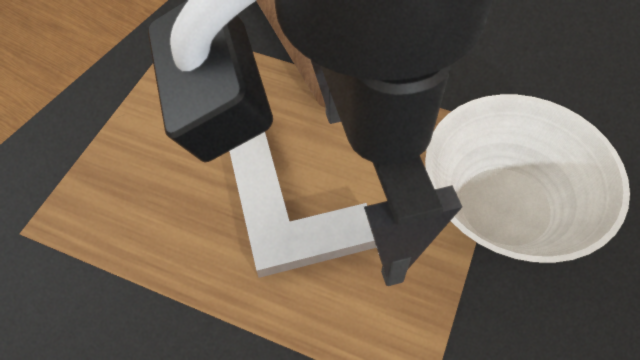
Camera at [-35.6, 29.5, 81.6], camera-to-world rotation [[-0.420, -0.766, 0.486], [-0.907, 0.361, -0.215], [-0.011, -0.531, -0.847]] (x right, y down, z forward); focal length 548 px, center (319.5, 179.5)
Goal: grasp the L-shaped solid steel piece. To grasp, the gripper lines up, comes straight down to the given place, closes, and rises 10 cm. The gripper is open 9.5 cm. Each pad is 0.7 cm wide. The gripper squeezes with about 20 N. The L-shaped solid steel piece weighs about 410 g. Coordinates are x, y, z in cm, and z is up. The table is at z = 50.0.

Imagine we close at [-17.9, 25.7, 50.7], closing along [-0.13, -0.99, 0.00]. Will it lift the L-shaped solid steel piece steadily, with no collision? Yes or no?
Yes
